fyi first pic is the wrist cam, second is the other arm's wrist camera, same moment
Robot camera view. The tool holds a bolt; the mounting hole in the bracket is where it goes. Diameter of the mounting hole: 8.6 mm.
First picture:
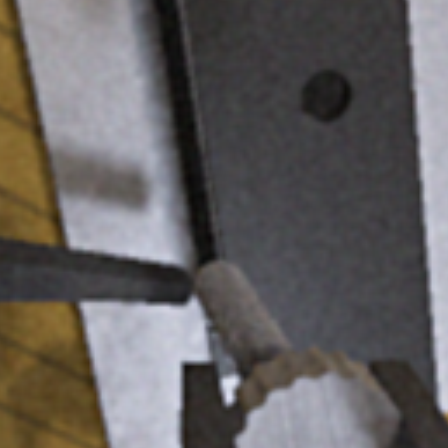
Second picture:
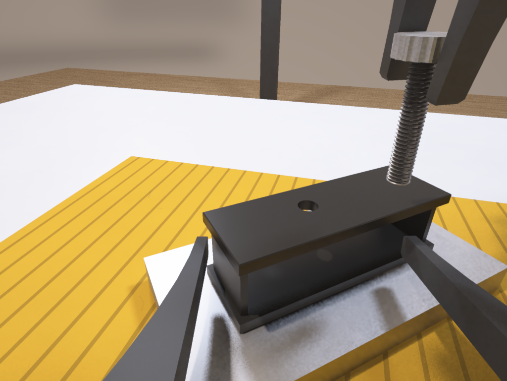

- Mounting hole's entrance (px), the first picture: (326, 96)
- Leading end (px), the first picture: (218, 285)
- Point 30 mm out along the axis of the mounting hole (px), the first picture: (398, 155)
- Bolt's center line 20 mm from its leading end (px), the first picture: (254, 346)
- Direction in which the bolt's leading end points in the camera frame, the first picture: [-0.14, -0.32, 0.94]
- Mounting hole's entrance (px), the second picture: (308, 205)
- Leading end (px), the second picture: (397, 180)
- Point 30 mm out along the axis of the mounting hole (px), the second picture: (315, 136)
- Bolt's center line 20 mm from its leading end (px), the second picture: (410, 125)
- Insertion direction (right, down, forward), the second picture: [-0.01, 0.87, 0.49]
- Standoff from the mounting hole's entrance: 19 mm
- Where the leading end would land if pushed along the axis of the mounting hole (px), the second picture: (386, 225)
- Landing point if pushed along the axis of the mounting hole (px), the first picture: (191, 237)
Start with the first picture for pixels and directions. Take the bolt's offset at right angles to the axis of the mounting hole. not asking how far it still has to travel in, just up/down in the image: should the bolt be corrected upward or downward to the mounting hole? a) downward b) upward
b
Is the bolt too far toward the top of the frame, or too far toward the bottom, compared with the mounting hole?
Too far toward the bottom
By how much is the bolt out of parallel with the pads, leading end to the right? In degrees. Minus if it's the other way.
-7
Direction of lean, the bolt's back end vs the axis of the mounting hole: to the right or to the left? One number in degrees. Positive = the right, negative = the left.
0
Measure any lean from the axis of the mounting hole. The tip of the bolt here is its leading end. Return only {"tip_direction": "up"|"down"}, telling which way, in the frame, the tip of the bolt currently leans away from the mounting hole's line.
{"tip_direction": "down"}
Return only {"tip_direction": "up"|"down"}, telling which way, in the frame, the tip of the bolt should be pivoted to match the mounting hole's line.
{"tip_direction": "up"}
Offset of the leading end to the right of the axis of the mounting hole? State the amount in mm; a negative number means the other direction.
-21
